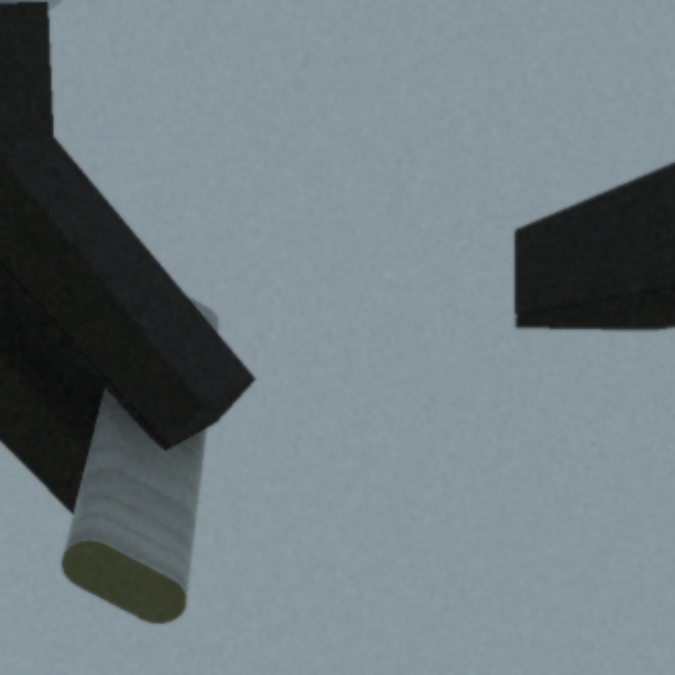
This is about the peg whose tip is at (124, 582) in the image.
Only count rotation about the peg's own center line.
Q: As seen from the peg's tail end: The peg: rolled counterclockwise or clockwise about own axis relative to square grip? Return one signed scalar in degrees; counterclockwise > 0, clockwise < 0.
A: -4.3
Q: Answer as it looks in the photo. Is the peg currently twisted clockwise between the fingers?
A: No
